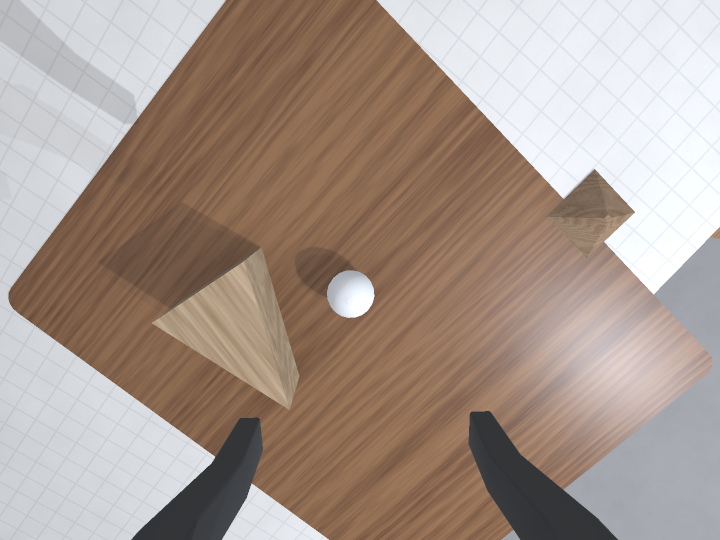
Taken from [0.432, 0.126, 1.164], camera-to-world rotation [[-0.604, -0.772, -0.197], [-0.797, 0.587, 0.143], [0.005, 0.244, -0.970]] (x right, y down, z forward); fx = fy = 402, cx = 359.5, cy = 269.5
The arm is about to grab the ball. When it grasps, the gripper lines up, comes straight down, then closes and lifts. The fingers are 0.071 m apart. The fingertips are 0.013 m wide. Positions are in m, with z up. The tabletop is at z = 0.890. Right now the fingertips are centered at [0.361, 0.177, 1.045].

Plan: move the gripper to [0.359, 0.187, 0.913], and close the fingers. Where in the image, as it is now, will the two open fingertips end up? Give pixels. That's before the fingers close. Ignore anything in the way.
[296, 317] and [403, 314]

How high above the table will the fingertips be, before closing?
0.023 m

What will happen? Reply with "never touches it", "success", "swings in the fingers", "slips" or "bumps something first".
slips

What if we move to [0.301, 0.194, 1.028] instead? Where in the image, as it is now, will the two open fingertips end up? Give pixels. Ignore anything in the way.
[333, 530] and [503, 525]

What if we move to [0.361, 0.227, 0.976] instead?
[218, 402] and [353, 398]
